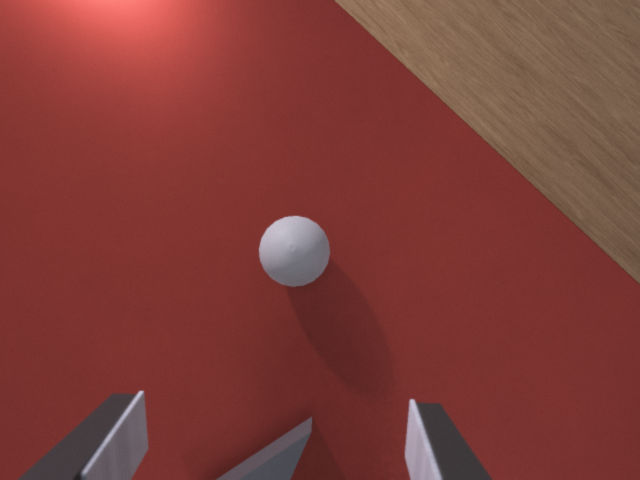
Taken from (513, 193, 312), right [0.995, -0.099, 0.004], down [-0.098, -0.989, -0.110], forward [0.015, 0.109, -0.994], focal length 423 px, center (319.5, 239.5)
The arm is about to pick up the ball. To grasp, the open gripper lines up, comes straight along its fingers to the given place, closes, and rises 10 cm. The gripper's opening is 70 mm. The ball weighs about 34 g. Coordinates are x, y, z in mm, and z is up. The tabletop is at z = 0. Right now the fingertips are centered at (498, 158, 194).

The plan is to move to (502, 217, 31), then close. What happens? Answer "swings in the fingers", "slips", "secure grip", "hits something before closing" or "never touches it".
secure grip

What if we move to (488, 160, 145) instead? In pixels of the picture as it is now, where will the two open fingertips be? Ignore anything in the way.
(171, 378) and (354, 384)

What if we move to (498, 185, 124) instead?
(207, 307) and (366, 312)

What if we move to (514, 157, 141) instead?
(241, 376) and (419, 382)
